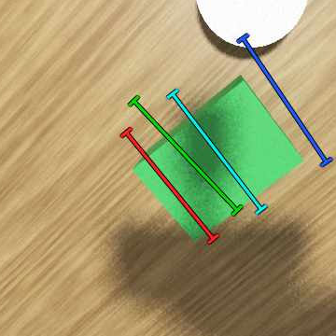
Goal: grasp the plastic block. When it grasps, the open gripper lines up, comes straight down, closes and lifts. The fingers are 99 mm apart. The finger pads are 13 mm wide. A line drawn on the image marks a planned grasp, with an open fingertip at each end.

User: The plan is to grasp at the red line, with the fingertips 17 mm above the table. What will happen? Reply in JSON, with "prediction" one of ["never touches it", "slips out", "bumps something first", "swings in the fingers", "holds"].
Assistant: {"prediction": "holds"}
